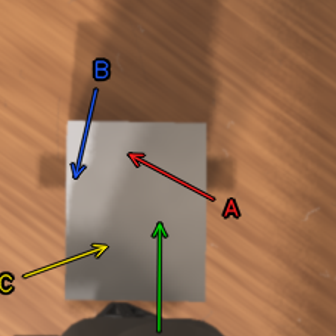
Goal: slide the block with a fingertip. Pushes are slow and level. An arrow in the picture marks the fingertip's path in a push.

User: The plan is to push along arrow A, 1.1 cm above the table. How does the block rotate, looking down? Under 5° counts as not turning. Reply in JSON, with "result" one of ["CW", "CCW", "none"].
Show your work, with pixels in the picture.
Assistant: The push goes from (213, 199) to (130, 154).
In the picture, it goes mostly left.
The center of mass is at (126, 207). Projected to the push's height, it's at (121, 206).
The push's line passes above the center of mass.
Pushing left, above the center of mass, turns it counterclockwise.
Answer: {"result": "CCW"}
